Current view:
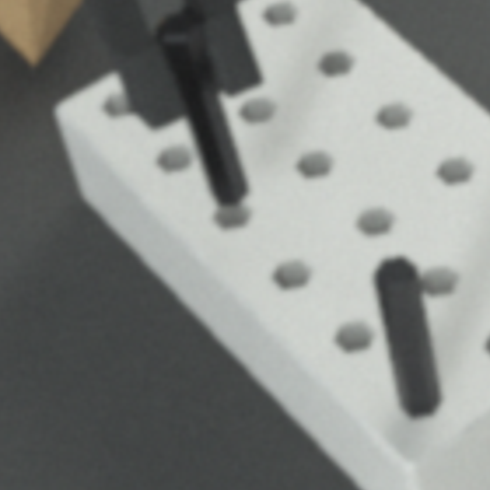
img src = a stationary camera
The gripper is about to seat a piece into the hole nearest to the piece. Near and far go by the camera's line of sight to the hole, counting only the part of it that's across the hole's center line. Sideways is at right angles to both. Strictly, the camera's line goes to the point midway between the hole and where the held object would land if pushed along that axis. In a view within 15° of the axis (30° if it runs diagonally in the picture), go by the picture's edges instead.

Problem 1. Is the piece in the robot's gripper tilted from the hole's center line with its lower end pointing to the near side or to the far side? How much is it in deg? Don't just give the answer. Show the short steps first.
Lower end at (230, 194)
50 mm back along its center line: (183, 48)
If it were straight, that would be at (191, 45)
The difference has a component of 1.1 px to the near side
At about 3.07 px/mm, that's 1.1 / 3.07 = 0.4 mm
Its top leans asin(0.4 / 50) = 0° that way
So: 0 degrees
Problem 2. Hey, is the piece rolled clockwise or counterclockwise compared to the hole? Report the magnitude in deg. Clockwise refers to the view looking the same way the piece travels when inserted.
Unclear from this view: probably between 16 degrees clockwise and 12 degrees counterclockwise. I'd look again from closer, or from another side.
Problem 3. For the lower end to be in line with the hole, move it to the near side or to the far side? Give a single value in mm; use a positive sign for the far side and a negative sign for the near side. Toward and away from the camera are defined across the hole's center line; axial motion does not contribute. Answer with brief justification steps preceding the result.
Lower end at (230, 194), hole at (232, 214)
Gap along the axis ≈ 9.1 mm
Pushed straight in, it lands at (237, 219)
Its miss has a component of 5.9 px to the near side
Scale that way ≈ 3.05 px/mm
Offset = 5.9 / 3.05 = 1.9 mm
So: +1.9
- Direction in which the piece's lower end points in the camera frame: [0.03, 0.70, 0.71]
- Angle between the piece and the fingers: 24 degrees
